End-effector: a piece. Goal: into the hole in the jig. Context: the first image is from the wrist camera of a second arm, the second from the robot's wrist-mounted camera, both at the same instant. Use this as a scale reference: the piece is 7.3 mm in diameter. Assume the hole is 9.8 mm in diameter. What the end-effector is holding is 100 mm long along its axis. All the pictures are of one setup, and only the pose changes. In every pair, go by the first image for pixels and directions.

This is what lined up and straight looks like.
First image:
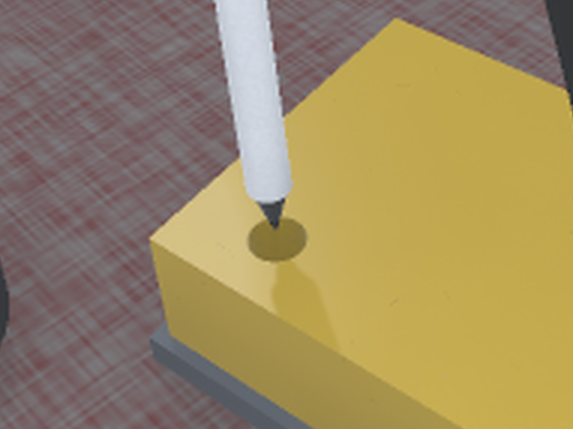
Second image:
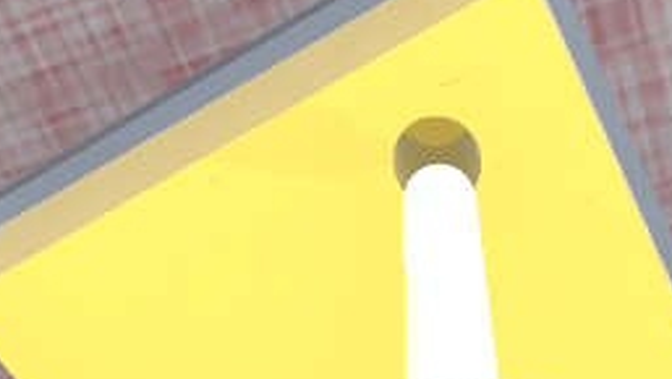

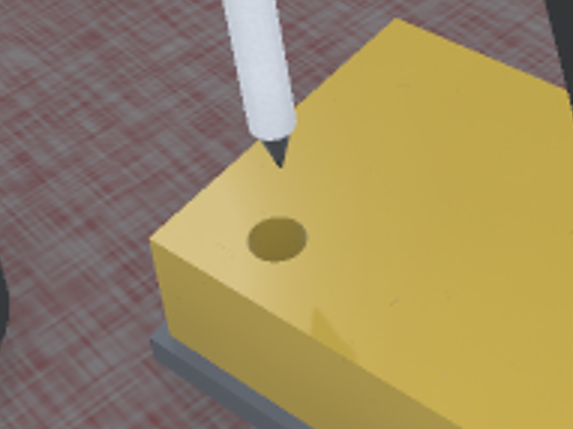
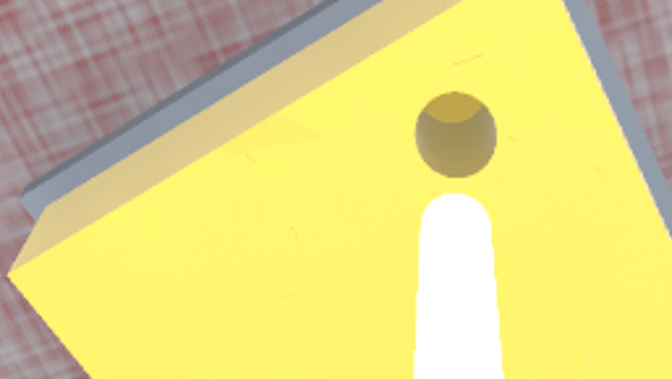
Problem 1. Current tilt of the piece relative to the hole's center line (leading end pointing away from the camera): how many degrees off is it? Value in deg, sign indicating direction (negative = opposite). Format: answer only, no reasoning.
2

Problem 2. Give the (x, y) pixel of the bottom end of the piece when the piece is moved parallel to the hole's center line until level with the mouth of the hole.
(291, 237)
